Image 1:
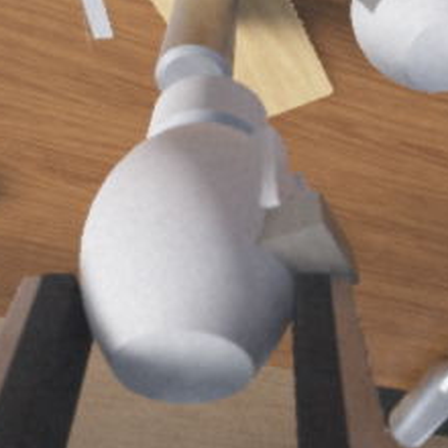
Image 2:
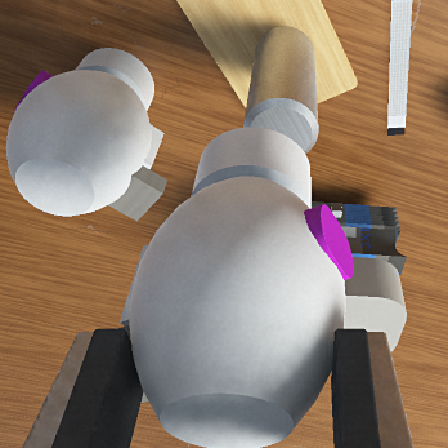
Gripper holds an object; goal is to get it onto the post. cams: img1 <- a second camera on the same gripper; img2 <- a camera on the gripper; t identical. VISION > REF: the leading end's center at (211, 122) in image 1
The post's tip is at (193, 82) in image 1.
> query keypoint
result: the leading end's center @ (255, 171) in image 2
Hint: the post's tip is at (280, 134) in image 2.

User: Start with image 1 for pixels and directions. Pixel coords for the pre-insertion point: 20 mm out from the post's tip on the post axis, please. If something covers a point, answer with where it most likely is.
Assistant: (186, 126)

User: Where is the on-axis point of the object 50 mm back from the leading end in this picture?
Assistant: (193, 280)

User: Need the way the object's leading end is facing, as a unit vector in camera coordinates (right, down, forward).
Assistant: [0.00, -0.60, 0.80]

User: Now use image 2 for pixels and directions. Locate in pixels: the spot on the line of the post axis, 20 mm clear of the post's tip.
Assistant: (278, 176)

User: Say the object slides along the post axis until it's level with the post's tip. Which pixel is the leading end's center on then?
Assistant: (259, 134)

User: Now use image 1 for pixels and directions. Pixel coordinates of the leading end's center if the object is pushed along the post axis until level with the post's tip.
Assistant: (215, 82)

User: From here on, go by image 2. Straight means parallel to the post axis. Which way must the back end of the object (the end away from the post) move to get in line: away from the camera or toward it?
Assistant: Toward it

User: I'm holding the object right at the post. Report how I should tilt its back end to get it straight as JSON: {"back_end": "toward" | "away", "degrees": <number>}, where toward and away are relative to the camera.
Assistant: {"back_end": "toward", "degrees": 3}

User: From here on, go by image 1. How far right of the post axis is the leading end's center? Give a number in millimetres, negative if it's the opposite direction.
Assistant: 6.3

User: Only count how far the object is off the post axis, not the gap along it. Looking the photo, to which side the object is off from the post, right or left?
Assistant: Right
